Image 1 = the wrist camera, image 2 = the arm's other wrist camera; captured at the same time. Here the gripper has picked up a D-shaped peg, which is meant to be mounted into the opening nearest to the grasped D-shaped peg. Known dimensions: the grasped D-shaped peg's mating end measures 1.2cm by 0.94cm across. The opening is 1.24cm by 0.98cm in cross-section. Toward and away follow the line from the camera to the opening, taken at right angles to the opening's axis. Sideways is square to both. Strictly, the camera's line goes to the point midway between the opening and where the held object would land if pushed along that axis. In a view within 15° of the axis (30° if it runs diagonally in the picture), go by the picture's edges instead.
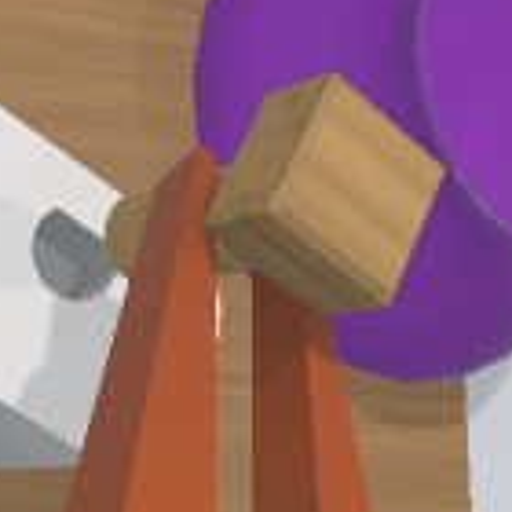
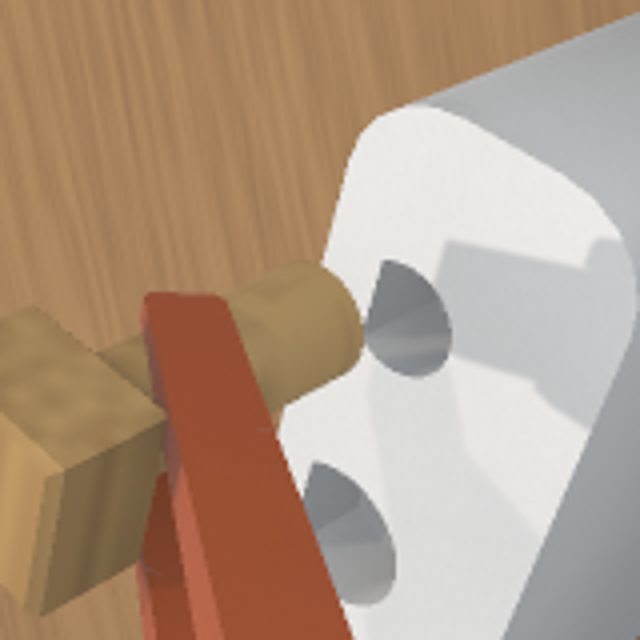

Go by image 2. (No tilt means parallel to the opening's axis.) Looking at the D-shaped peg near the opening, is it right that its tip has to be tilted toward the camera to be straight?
Yes

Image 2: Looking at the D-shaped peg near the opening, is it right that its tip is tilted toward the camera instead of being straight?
No

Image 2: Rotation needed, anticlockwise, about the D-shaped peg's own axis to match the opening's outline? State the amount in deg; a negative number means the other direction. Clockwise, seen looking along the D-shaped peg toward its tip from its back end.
0
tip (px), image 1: (147, 238)
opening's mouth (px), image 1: (76, 252)
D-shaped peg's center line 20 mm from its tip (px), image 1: (241, 216)
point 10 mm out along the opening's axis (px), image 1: (115, 239)
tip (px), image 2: (312, 318)
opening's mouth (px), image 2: (399, 319)
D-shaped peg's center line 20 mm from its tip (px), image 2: (163, 393)
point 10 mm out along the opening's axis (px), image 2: (329, 353)
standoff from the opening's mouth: 11 mm
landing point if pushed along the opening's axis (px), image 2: (390, 281)
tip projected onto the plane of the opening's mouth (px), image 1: (103, 252)

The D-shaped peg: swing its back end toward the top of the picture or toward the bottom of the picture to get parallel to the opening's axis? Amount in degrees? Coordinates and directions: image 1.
2 deg up

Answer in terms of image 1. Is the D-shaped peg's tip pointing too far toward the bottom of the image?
No
